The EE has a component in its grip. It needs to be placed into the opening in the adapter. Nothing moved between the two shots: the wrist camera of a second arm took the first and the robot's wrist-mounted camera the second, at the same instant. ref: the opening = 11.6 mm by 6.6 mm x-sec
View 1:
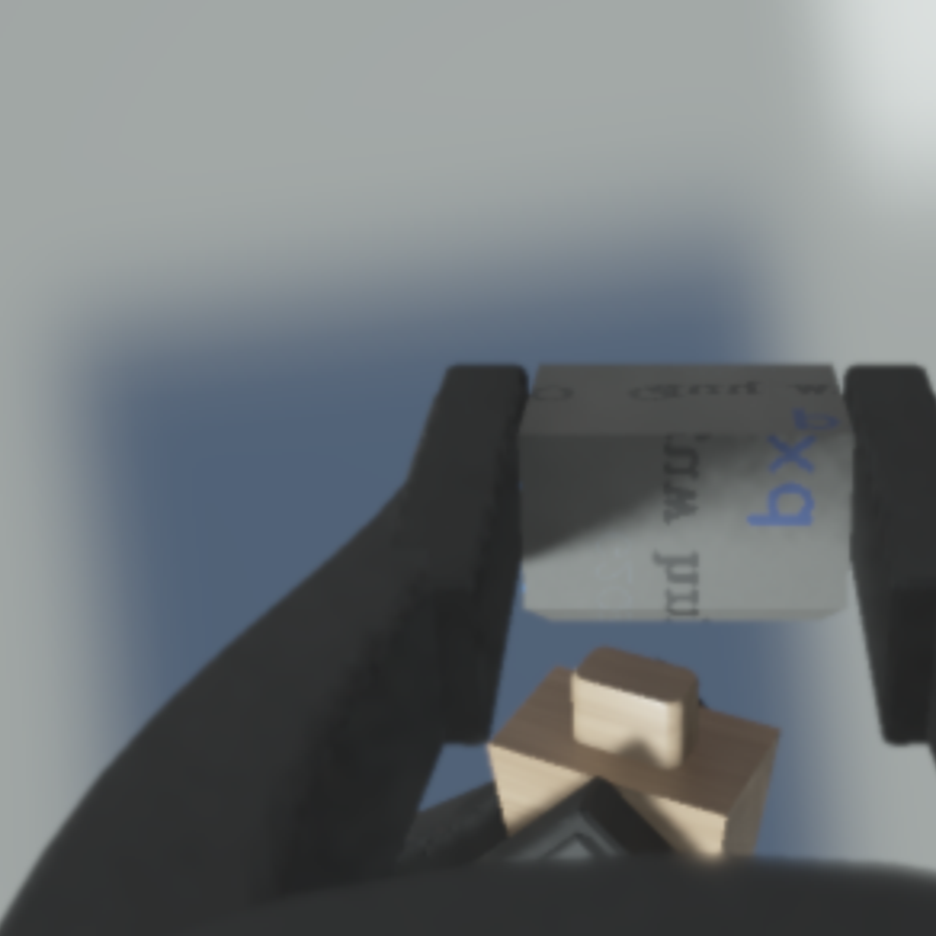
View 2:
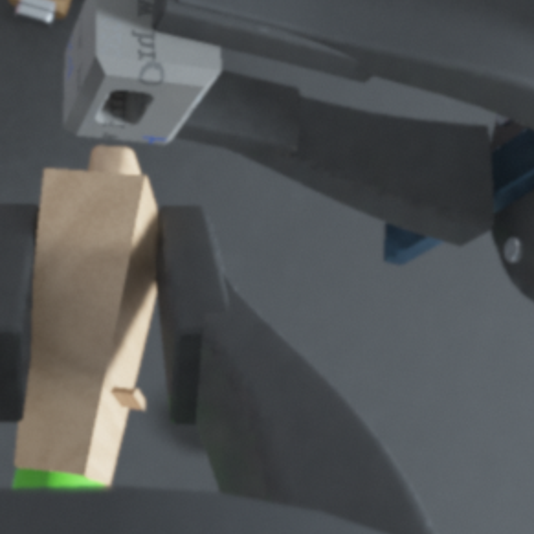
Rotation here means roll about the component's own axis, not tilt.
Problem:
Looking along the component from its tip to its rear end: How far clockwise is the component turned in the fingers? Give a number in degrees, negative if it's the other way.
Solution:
+11
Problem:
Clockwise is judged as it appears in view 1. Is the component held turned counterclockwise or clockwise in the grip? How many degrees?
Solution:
11 deg clockwise
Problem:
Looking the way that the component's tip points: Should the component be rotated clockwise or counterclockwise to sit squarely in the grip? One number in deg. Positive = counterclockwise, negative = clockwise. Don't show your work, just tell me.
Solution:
-11
